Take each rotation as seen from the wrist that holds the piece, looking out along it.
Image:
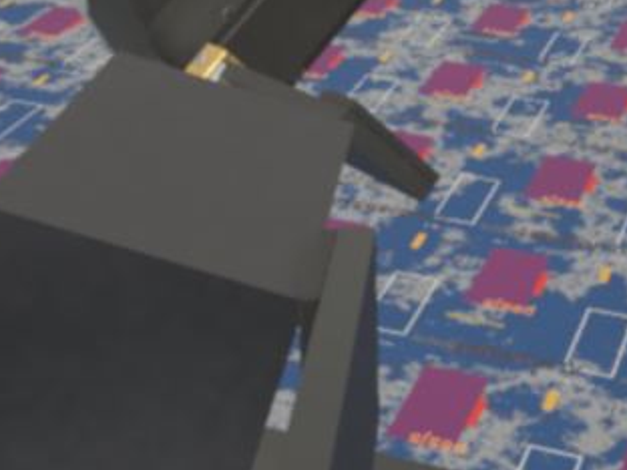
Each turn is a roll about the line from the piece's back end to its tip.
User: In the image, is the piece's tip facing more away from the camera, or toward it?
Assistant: Away
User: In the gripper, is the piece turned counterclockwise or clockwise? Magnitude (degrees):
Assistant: 18° clockwise
